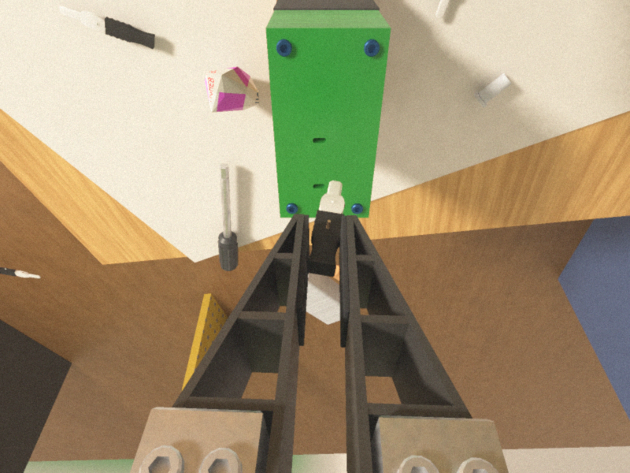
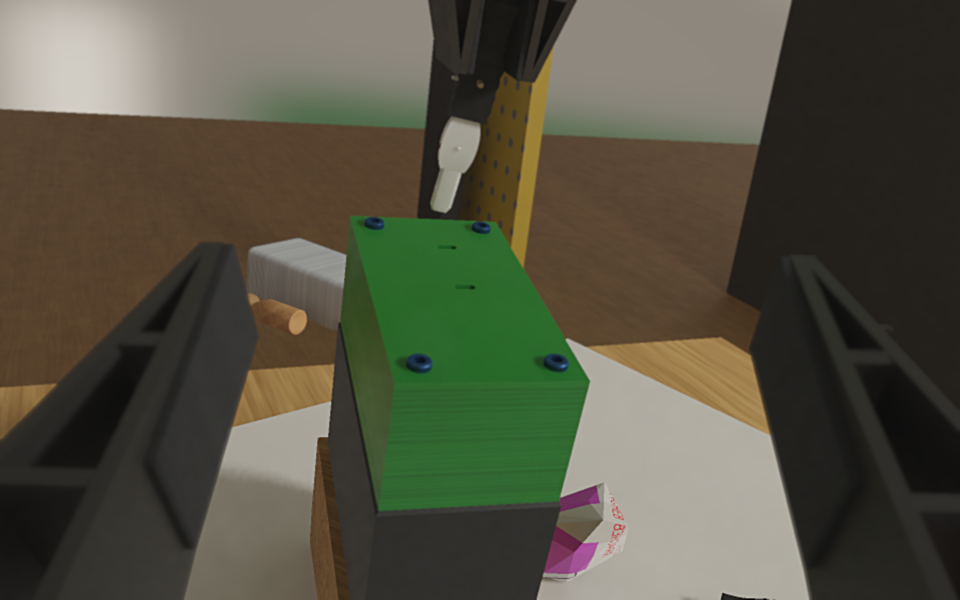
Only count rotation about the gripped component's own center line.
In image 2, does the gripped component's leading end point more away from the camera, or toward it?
away
